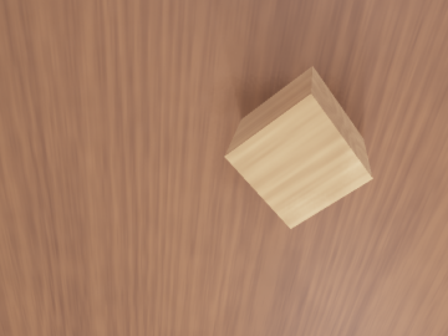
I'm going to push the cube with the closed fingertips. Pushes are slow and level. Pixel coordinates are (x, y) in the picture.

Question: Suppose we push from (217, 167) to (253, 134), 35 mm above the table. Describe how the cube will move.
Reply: It slides, and turns clockwise by about 25° (seen from above).
